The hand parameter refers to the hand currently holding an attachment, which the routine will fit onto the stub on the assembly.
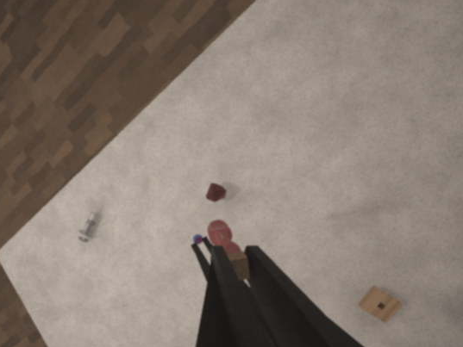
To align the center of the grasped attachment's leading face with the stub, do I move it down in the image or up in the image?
Down
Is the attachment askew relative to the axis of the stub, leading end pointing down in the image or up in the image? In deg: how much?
Up, 16 degrees
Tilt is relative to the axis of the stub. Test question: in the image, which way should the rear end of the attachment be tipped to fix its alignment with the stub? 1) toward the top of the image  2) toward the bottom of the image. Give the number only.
1
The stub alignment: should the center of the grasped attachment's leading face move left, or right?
Left
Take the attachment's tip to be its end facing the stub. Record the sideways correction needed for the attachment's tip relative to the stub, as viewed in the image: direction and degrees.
Right, 3°
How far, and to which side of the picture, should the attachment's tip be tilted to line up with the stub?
3° to the right
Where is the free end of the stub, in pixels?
(198, 240)
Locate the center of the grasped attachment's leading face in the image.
(217, 229)
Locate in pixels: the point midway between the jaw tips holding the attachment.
(231, 257)
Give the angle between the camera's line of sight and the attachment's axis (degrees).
17 degrees
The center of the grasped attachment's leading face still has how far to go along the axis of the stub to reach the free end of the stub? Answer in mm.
Unclear when looking along the axis: probably 0 to 16 mm. A look from the side would help.
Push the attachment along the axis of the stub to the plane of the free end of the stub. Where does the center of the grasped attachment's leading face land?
(217, 230)
